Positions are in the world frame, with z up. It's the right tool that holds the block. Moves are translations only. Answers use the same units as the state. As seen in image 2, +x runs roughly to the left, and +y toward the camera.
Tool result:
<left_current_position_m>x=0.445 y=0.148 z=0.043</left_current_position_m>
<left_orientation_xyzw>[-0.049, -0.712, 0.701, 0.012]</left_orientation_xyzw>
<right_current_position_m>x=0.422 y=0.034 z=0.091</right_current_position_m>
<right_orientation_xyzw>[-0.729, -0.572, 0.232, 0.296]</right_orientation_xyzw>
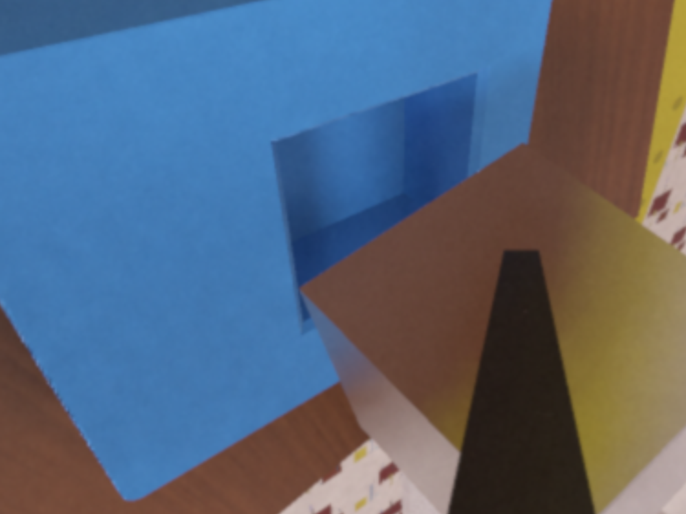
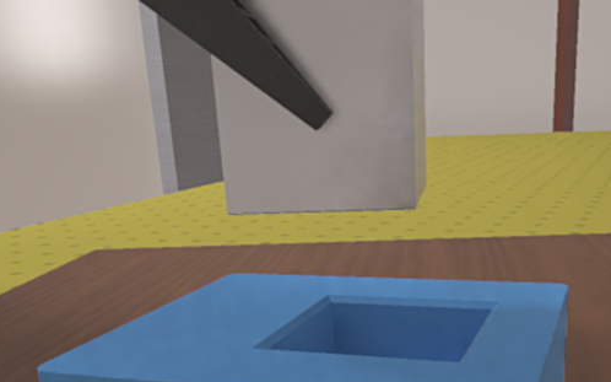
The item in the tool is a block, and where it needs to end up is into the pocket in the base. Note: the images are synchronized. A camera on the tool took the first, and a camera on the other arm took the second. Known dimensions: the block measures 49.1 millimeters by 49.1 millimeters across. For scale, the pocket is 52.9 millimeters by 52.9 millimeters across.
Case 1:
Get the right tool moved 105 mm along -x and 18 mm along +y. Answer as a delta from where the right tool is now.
x=-0.105 y=0.018 z=0.000
